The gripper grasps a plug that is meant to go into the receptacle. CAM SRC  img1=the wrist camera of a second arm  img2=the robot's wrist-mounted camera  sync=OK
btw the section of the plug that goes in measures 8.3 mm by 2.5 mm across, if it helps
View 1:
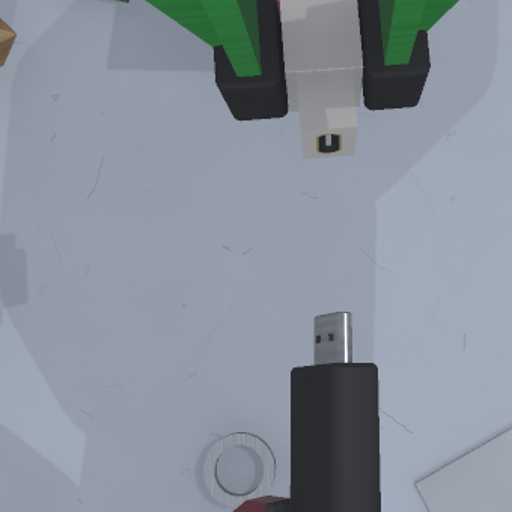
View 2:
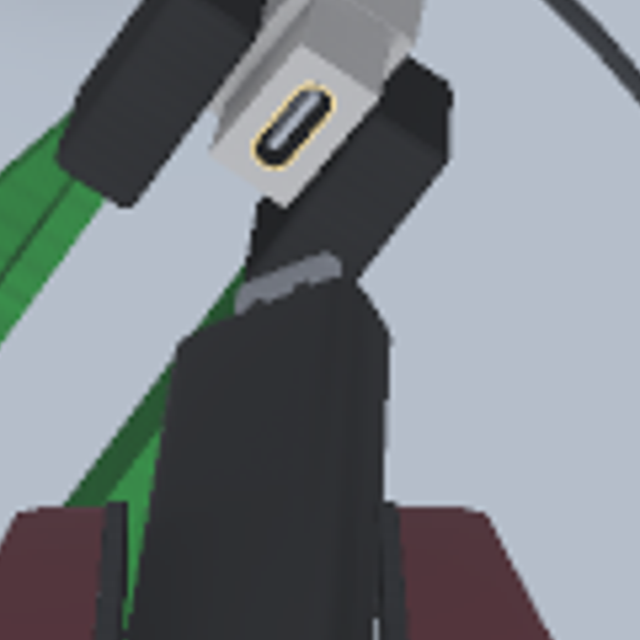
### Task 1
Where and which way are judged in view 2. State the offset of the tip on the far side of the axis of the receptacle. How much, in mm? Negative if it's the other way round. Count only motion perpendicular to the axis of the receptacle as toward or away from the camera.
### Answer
-3.0

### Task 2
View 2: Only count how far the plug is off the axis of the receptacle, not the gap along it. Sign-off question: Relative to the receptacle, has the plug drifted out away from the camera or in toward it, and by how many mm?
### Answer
In toward the camera, 3.0 mm

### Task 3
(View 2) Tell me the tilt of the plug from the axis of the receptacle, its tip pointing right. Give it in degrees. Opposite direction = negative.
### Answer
-5

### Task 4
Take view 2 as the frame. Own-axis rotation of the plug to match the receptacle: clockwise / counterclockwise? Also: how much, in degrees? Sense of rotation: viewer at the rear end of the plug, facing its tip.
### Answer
28° counterclockwise

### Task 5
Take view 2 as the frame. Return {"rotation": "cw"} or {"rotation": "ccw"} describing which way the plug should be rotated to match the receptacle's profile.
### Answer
{"rotation": "ccw"}

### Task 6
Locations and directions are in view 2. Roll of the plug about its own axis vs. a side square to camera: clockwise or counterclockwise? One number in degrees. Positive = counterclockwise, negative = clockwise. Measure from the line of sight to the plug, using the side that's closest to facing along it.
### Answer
33

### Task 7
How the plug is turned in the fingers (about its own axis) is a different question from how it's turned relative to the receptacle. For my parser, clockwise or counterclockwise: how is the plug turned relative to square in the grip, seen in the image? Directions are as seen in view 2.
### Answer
counterclockwise

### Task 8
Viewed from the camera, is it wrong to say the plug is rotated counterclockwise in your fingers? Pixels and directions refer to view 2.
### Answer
No
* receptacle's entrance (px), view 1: (328, 143)
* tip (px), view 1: (332, 314)
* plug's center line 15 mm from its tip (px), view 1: (333, 426)
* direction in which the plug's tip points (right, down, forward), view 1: [-0.02, -0.97, 0.25]
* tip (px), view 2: (289, 280)
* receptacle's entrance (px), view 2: (292, 126)
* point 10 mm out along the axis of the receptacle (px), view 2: (273, 196)
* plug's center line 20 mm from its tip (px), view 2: (268, 469)
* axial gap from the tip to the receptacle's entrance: 23.6 mm
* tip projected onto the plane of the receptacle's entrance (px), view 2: (333, 104)
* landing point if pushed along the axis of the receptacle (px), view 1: (319, 152)

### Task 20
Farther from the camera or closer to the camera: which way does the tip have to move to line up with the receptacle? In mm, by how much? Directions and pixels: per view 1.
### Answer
3.8 mm closer

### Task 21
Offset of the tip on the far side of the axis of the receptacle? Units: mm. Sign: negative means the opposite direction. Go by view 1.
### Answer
3.8
